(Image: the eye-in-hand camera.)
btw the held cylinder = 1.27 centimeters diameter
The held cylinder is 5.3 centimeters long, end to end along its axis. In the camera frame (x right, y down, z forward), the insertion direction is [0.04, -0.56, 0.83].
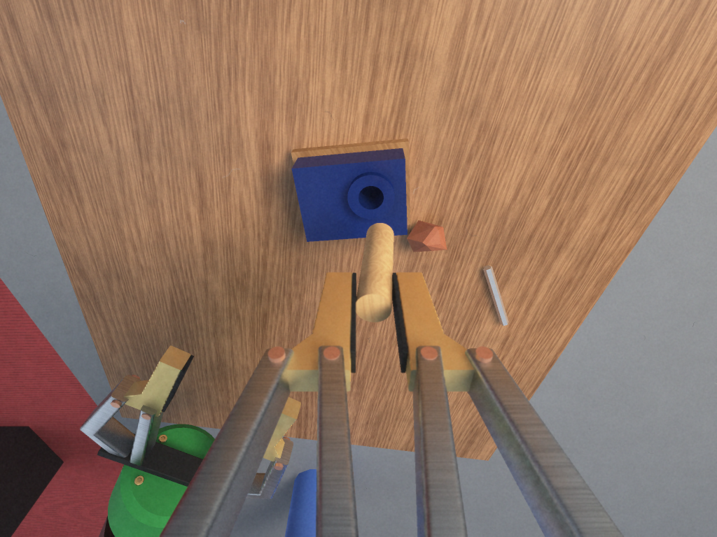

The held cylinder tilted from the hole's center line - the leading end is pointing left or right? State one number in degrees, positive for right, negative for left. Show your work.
Leading end at (380, 235)
50 mm back along its center line: (373, 303)
If it were straight, that would be at (382, 304)
The difference has a component of 8.3 px left
At about 2.85 px/mm, that's 8.3 / 2.85 = 2.9 mm
Its rear end leans asin(2.9 / 50) = 3° that way, so its leading end points right
Final answer: 3
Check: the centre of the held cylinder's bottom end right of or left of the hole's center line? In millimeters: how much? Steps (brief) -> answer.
Leading end at (380, 235), hole at (371, 197)
Gap along the axis ≈ 29.2 mm
Pushed straight in, it lands at (379, 208)
Its miss has a component of 8.4 px right
Scale that way ≈ 1.9 px/mm
Offset = 8.4 / 1.9 = 4.4 mm
Final answer: Right, 4.4 mm
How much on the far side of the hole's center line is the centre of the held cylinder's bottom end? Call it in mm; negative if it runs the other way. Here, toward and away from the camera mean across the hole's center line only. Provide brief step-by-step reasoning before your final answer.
Leading end at (380, 235), hole at (371, 197)
Gap along the axis ≈ 29.2 mm
Pushed straight in, it lands at (379, 208)
Its miss has a component of 10.7 px away from the camera
Scale that way ≈ 1.76 px/mm
Offset = 10.7 / 1.76 = 6.1 mm
Final answer: 6.1
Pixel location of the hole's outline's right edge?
(383, 197)
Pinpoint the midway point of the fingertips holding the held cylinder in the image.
(374, 282)
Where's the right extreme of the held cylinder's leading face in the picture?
(393, 235)
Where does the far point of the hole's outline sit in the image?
(371, 209)
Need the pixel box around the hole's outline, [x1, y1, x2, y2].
[358, 185, 383, 209]
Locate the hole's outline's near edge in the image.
(370, 185)
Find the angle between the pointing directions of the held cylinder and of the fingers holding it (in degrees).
5 degrees
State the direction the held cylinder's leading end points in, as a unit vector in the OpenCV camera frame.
[0.10, -0.56, 0.82]
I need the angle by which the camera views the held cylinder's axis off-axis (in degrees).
29 degrees
